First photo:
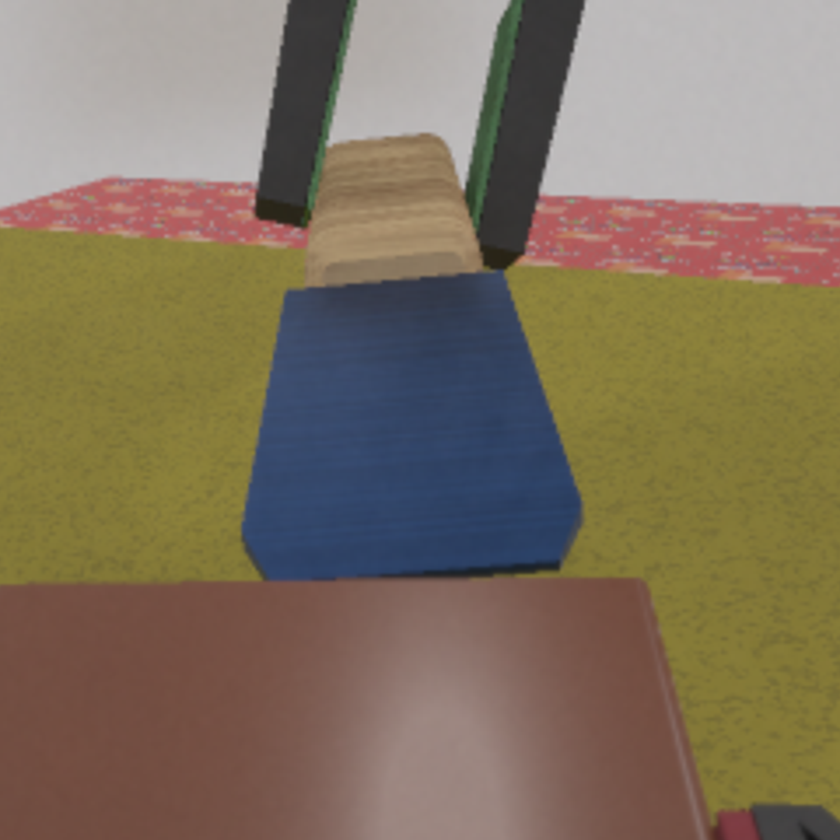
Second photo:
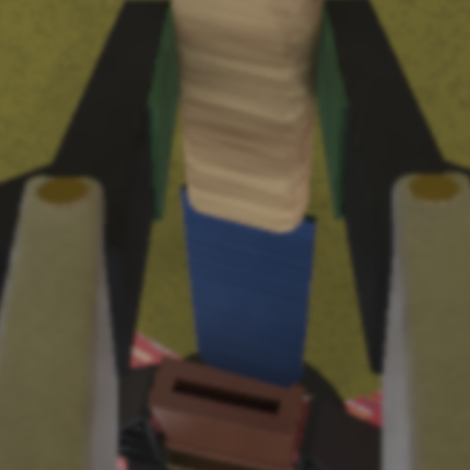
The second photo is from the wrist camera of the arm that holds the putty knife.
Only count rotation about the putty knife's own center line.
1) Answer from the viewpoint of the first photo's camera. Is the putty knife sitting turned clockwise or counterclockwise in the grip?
counterclockwise
